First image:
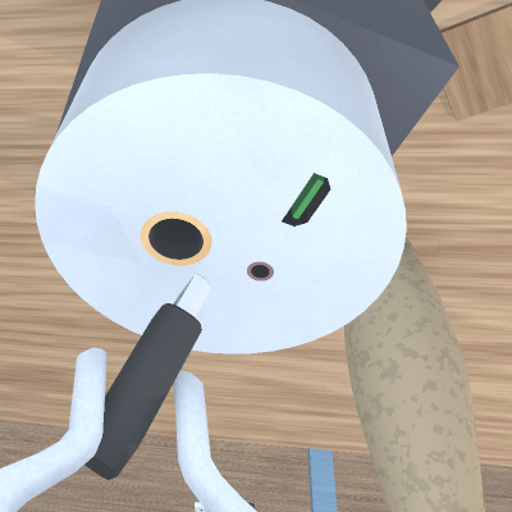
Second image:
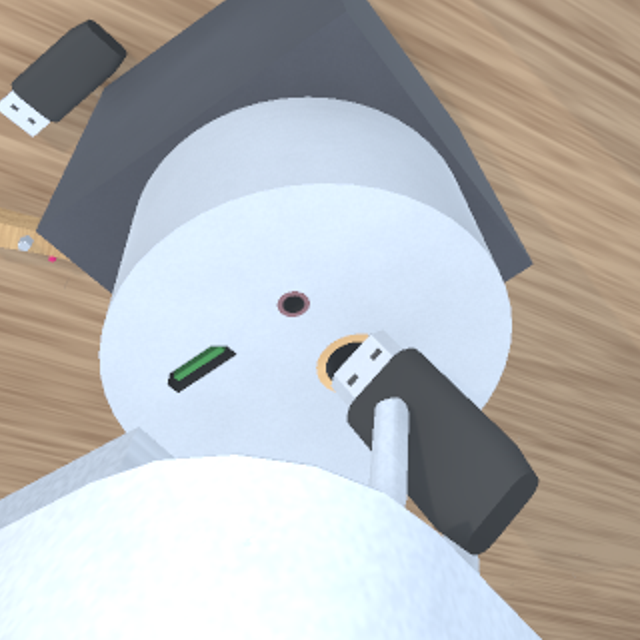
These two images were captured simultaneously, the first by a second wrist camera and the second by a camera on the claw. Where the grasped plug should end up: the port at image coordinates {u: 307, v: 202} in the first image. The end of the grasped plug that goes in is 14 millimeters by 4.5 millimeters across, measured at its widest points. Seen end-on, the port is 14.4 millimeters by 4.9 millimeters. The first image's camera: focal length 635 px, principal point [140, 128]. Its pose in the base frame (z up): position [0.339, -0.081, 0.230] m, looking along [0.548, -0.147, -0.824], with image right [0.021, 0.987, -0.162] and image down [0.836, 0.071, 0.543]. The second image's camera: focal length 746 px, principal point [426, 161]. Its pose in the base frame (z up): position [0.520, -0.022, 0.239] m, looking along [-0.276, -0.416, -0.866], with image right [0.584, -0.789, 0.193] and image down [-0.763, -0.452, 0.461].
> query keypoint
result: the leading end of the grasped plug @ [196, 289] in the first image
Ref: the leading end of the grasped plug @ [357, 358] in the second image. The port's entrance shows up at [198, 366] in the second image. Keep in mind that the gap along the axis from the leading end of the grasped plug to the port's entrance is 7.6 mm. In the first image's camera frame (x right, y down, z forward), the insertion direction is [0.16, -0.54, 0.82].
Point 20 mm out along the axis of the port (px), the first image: [314, 273]
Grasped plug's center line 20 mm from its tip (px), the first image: [150, 368]
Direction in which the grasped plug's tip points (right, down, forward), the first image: [0.51, -0.66, 0.55]
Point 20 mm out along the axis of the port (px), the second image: [190, 449]
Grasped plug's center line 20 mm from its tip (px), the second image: [421, 426]
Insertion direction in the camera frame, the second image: [-0.19, -0.46, 0.87]
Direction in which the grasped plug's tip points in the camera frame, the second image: [-0.61, -0.40, 0.69]
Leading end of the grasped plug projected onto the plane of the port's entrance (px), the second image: [353, 331]
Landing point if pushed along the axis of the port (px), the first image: [199, 264]

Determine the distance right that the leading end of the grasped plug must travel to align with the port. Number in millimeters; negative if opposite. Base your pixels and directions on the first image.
22.8

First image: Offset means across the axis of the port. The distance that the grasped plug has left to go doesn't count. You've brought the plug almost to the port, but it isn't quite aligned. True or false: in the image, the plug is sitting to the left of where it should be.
True

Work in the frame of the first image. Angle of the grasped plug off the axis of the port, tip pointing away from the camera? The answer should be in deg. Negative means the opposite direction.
-14

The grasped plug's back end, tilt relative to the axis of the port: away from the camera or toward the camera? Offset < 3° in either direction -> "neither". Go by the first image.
Away

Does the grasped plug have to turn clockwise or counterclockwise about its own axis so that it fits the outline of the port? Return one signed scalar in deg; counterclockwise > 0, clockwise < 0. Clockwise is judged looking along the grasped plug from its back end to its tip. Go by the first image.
0

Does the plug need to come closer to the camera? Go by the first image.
Yes.

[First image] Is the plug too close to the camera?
No.

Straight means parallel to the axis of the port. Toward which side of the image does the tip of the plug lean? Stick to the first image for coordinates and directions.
Right

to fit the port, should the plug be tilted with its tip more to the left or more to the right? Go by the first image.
left
